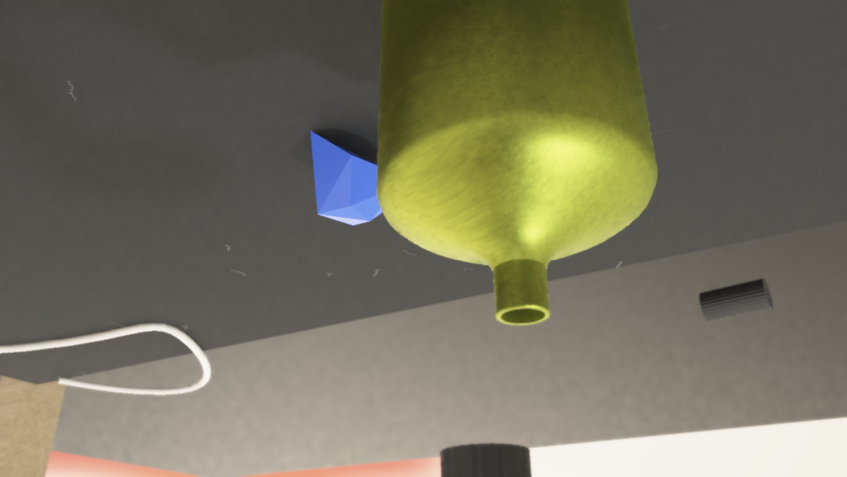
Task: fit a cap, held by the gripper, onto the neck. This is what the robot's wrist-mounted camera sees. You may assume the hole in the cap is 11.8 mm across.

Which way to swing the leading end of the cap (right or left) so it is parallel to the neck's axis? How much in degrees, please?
0°
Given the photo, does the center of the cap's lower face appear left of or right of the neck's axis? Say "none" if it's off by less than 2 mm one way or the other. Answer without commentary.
left
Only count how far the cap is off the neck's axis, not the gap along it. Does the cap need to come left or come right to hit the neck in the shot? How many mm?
Right, 8.2 mm
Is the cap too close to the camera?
Yes.
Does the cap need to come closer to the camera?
No.
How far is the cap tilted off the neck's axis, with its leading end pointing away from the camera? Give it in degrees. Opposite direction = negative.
-1
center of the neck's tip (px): [522, 316]
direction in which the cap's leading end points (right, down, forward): [-0.01, -0.90, 0.44]
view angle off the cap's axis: 81°
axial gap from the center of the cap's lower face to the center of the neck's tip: 25.3 mm
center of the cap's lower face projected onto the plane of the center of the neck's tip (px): [479, 312]
